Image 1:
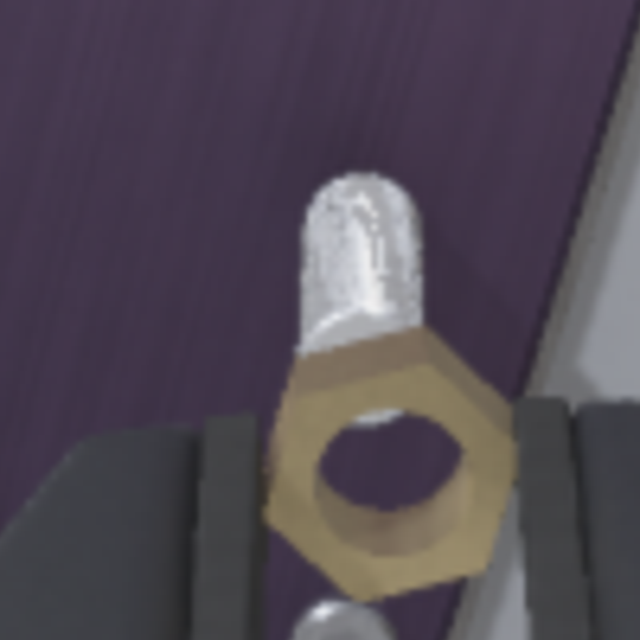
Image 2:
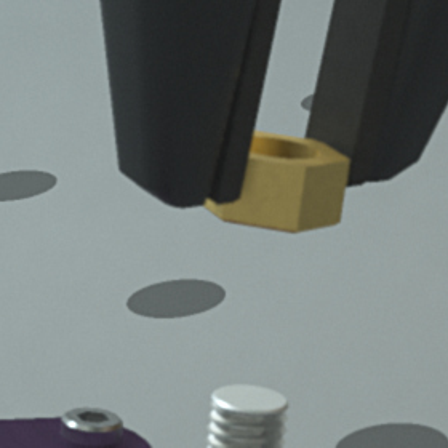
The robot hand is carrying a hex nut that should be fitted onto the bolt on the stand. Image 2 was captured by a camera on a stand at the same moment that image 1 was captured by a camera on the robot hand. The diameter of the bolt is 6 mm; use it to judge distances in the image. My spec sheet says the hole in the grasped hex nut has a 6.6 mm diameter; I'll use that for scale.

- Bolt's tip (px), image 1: (361, 369)
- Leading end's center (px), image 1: (387, 439)
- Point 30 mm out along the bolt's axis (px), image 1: (358, 638)
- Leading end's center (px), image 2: (266, 213)
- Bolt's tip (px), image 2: (250, 397)
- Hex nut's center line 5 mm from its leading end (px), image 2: (275, 148)
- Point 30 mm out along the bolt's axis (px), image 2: (293, 5)
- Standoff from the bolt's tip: 13.7 mm
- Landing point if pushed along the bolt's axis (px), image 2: (247, 387)
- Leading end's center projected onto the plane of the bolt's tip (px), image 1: (386, 331)
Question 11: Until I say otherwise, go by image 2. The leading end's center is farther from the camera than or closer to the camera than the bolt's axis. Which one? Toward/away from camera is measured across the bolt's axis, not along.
Farther
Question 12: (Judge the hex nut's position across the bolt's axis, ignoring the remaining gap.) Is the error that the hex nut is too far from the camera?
Yes
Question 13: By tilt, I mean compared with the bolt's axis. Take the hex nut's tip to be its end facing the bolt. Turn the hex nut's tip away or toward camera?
away
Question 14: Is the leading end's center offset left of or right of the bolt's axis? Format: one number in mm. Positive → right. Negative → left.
-0.3
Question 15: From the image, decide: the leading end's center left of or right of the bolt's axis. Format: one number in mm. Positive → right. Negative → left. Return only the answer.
-0.3
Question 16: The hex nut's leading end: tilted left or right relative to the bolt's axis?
Left
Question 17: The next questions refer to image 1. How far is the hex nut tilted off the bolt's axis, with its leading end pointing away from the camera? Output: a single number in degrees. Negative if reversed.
0
